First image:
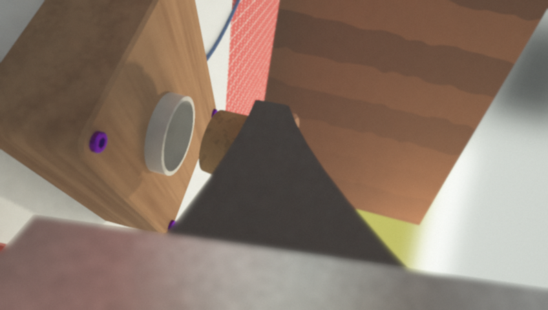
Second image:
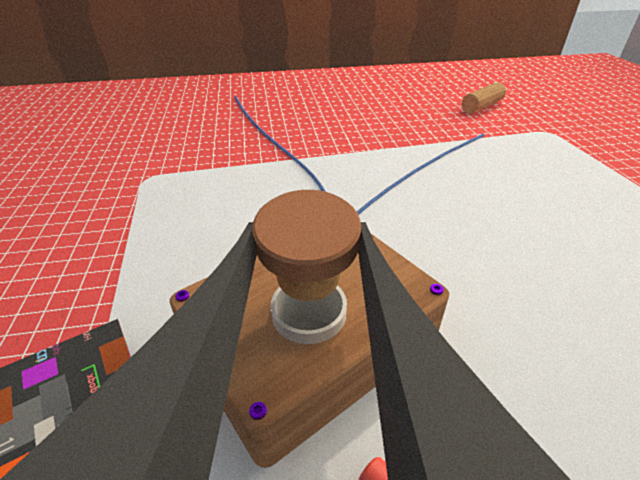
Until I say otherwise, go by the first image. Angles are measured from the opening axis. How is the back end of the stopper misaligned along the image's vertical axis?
Tilted down
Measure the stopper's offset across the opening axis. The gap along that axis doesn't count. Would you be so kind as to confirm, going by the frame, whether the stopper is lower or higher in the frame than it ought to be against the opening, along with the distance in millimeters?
Higher, 1 mm
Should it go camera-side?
Yes.
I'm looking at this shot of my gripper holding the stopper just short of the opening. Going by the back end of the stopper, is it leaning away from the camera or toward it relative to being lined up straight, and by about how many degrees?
Toward the camera, 5°
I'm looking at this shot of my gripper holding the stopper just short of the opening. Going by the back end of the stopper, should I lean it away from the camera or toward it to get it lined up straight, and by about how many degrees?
Away from the camera, 5°
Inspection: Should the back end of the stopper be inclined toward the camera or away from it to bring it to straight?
The back end should be inclined 5° away from the camera.
